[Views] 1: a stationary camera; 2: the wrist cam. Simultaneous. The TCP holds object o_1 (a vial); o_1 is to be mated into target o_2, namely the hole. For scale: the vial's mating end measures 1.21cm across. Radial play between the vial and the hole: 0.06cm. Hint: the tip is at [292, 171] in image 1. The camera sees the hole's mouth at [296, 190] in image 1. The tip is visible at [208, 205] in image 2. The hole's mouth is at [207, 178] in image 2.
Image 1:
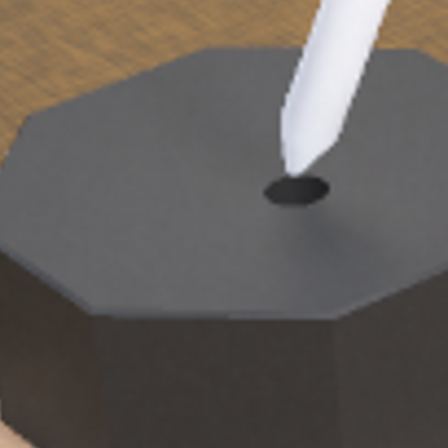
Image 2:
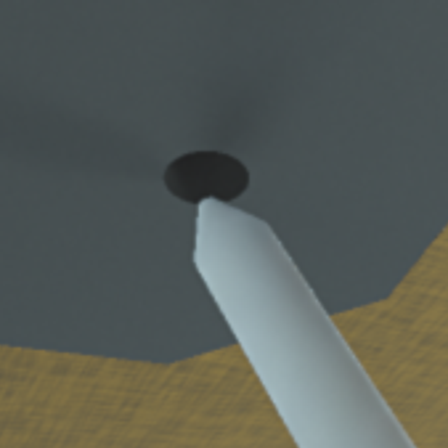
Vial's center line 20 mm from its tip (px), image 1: [322, 89]
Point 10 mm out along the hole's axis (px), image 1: [292, 145]
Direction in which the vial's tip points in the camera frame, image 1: [-0.31, 0.71, 0.63]
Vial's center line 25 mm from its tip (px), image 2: [272, 309]
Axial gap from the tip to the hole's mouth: 4.9 mm
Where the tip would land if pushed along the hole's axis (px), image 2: [208, 182]
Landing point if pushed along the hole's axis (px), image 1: [294, 193]
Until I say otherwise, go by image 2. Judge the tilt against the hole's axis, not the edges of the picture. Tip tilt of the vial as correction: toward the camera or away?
As correction, the tip should be tilted 9° toward the camera.
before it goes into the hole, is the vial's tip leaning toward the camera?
no
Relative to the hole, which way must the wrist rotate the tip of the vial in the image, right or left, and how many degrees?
Right, 21 degrees
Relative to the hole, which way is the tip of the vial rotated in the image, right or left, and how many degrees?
Left, 21 degrees
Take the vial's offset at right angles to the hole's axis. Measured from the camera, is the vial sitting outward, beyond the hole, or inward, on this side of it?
Outward
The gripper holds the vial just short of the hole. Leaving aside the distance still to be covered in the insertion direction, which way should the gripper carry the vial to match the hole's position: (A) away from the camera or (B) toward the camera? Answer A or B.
B
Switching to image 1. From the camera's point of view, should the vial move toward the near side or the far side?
Toward the far side.
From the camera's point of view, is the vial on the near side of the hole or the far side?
The near side.
